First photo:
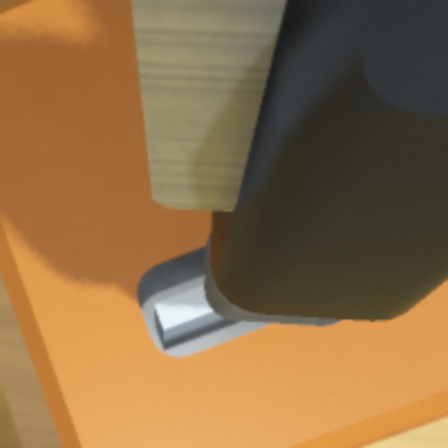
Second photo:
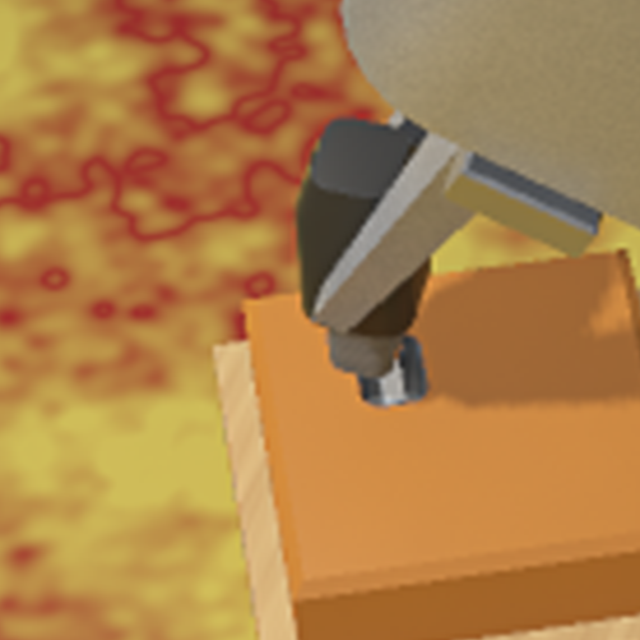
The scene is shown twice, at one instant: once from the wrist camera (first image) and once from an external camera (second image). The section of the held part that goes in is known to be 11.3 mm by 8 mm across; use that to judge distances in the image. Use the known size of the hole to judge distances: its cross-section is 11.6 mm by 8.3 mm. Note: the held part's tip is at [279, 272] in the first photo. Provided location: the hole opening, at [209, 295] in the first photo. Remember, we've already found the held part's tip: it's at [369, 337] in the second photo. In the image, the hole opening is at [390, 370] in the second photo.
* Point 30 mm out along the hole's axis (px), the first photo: [226, 186]
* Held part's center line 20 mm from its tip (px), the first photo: [359, 167]
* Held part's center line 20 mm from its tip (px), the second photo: [364, 244]
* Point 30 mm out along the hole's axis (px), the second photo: [374, 201]
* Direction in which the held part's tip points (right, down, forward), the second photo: [-0.11, 0.52, 0.85]
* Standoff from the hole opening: 11.2 mm
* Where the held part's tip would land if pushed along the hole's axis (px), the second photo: [375, 398]
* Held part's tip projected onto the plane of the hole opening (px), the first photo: [266, 303]

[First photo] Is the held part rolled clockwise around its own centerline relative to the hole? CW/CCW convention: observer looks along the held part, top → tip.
Yes

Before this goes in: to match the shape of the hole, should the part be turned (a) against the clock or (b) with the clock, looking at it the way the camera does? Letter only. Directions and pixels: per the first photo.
a

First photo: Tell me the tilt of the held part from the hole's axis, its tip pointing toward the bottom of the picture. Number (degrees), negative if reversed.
4

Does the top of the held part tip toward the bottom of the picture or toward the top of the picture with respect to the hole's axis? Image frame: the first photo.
Up

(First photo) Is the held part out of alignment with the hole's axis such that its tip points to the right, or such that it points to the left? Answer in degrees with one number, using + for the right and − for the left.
-8

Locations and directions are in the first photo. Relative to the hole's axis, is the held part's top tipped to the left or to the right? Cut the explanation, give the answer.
Right

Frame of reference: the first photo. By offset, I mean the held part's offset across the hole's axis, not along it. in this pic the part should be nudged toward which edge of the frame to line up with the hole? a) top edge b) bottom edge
a

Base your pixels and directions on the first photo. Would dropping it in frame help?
No
